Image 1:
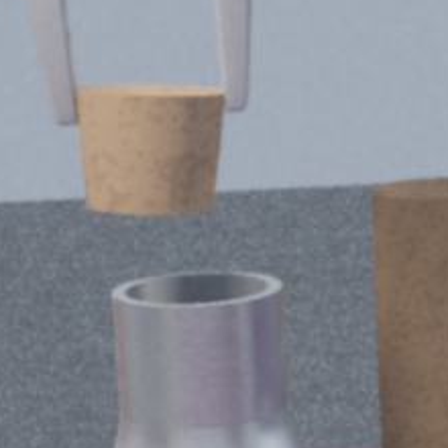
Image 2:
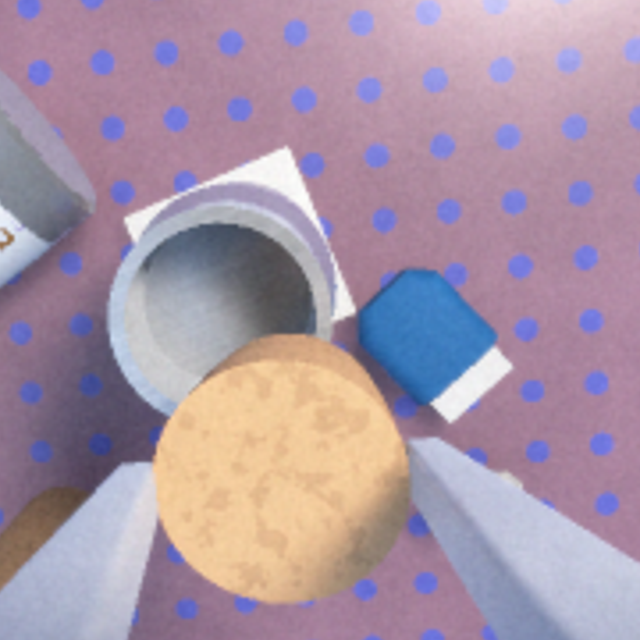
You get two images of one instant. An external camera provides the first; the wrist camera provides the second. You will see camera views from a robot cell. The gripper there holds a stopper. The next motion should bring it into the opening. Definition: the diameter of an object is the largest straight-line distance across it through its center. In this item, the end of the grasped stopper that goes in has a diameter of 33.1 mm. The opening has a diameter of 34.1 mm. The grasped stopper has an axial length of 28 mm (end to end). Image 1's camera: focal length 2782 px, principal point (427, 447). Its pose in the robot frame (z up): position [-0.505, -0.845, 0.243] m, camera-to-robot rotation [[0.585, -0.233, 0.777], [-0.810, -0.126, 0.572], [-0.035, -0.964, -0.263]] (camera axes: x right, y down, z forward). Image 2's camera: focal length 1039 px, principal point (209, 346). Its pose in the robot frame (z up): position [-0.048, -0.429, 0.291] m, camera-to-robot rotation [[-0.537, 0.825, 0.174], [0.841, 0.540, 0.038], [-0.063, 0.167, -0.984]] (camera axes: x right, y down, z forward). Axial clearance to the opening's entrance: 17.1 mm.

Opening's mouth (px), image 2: (219, 319)
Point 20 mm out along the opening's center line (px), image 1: (192, 204)
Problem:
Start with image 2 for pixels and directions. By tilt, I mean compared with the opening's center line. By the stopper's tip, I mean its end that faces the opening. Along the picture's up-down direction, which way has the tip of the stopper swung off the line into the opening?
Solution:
Upward
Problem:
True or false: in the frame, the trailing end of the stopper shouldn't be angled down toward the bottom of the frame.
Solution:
True
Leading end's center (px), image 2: (290, 423)
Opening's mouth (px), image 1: (197, 288)
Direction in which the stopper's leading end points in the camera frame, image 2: [0.12, -0.23, 0.96]
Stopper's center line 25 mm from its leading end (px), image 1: (151, 101)
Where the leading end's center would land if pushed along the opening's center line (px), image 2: (288, 400)
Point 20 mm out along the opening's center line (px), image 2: (212, 337)
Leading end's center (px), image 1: (149, 207)
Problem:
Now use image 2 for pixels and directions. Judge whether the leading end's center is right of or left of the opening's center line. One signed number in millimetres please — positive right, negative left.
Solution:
+12.4
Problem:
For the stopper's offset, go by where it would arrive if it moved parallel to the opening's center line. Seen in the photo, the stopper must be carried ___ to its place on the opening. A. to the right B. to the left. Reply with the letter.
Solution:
B
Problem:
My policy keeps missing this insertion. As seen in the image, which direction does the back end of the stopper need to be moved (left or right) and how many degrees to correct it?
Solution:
Right, 4 degrees
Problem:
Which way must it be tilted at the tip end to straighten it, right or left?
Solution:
left
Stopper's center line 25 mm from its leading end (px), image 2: (281, 478)
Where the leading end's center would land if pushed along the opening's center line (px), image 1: (154, 277)
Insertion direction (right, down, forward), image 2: [0.06, -0.17, 0.98]
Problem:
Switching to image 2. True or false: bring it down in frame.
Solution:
False
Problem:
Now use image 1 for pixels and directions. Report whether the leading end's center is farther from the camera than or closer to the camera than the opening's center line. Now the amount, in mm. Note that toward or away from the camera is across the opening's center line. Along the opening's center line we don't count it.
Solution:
Farther, 16.2 mm
